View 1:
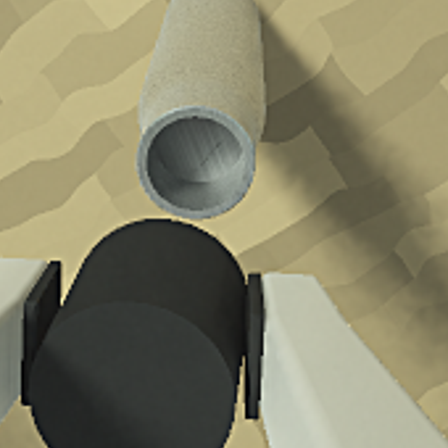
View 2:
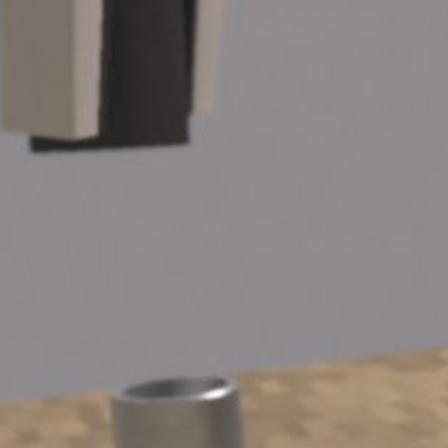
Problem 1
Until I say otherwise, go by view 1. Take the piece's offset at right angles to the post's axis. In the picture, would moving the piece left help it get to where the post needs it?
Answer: No

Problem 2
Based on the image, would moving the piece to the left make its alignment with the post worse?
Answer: Yes

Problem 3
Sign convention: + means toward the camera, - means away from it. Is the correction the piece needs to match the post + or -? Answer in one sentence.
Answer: The correction is +.

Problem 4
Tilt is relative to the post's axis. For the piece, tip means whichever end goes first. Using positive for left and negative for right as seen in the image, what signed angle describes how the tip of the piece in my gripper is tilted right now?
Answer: -4°
